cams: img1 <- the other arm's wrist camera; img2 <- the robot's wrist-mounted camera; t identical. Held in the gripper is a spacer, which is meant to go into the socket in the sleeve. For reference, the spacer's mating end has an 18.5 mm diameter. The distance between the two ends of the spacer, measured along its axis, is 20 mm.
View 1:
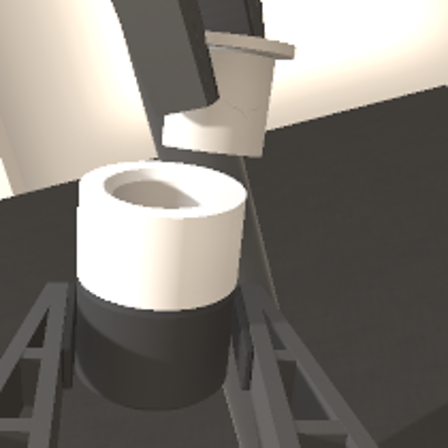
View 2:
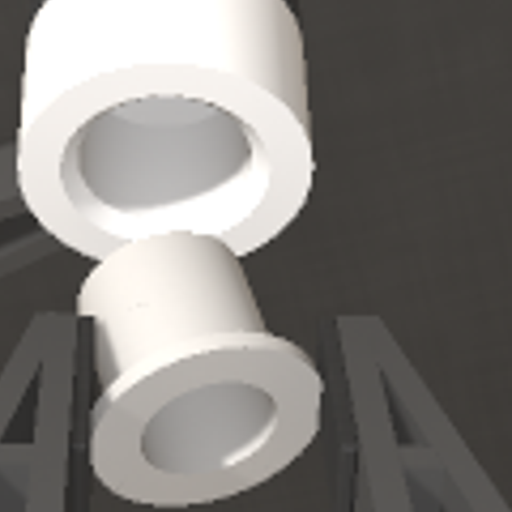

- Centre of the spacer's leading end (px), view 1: (211, 150)
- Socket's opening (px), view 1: (162, 187)
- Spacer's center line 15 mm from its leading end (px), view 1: (222, 66)
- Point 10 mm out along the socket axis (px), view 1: (165, 136)
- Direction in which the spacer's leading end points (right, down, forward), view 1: [-0.12, 0.97, 0.19]
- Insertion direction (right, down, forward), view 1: [-0.04, 0.90, 0.43]
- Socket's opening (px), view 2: (165, 173)
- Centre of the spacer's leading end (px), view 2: (160, 291)
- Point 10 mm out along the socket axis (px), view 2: (165, 240)
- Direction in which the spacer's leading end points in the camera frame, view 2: [-0.24, -0.70, 0.67]
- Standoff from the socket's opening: 9.1 mm
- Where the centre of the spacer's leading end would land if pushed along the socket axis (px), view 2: (160, 231)
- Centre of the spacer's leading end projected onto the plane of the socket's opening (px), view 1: (207, 196)
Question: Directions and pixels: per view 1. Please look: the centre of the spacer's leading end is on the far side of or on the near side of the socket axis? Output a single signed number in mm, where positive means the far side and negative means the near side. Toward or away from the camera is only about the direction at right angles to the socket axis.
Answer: -3.5
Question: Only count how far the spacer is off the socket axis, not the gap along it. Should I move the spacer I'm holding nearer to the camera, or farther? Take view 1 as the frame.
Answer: I should move it farther.
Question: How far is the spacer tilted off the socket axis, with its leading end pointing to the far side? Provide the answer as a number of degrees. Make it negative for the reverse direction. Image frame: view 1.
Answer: -14
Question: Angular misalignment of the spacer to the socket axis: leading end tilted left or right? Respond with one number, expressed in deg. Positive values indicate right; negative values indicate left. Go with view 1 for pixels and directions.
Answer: -3
